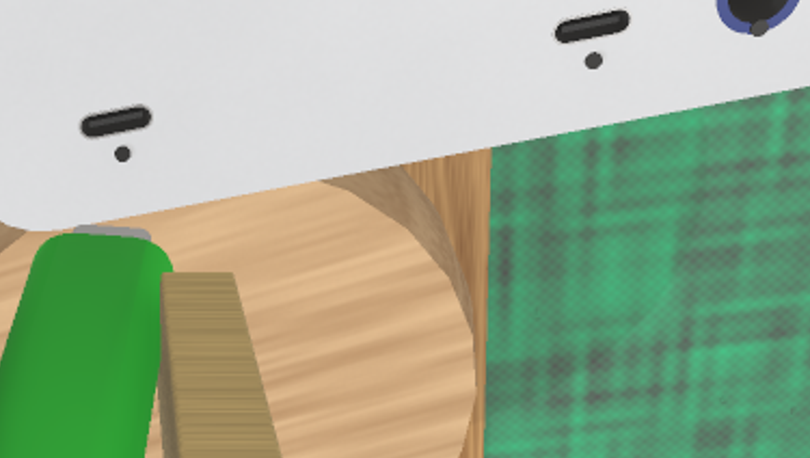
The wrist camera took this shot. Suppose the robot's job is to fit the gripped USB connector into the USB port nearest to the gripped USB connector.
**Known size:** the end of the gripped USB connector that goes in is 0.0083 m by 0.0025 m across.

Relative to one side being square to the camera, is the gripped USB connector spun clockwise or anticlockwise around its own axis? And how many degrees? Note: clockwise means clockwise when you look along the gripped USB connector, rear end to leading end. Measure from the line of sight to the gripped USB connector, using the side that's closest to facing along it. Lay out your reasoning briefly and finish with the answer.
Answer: Across its leading end, its midline runs from (73, 233) to (151, 238)
Square to the camera, that would run from (74, 226) to (150, 244)
So it's rolled about 11° anticlockwise
Answer: Anticlockwise, 11°

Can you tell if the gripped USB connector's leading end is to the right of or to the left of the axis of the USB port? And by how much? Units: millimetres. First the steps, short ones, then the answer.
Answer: Leading end at (112, 235), USB port at (115, 122)
Gap along the axis ≈ 29.0 mm
Pushed straight in, it lands at (107, 125)
Its miss has a component of 8.4 px to the left
Scale that way ≈ 8.25 px/mm
Offset = 8.4 / 8.25 = 1.0 mm
Answer: Left, 1.0 mm

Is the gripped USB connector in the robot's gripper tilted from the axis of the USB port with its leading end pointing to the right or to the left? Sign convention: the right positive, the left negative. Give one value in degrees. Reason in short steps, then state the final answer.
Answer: Leading end at (112, 235)
30 mm back along its center line: (71, 401)
If it were straight, that would be at (118, 394)
The difference has a component of 47.3 px to the left
At about 11.48 px/mm, that's 47.3 / 11.48 = 4.1 mm
Its rear end leans asin(4.1 / 30) = 8° that way, so its leading end points to the right
Answer: 8

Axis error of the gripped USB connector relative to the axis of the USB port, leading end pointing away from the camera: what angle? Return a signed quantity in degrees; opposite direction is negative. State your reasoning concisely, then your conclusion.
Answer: Leading end at (112, 235)
30 mm back along its center line: (71, 401)
If it were straight, that would be at (118, 394)
The difference has a component of 6.5 px further from the camera
At about 9.56 px/mm, that's 6.5 / 9.56 = 0.7 mm
Its rear end leans asin(0.7 / 30) = 1° that way, so its leading end points nearer to the camera
Answer: -1

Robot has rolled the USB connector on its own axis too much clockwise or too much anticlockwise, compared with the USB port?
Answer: clockwise

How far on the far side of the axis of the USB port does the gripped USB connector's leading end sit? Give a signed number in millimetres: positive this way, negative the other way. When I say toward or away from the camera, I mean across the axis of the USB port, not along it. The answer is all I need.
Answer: 0.4

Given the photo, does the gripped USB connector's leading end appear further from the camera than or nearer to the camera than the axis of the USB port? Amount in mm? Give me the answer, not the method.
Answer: Further, 0.4 mm
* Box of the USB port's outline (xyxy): [81, 106, 150, 137]
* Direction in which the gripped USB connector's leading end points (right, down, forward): [0.14, -0.56, 0.82]
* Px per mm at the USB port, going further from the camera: 7.7
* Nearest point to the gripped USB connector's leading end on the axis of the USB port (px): (121, 231)
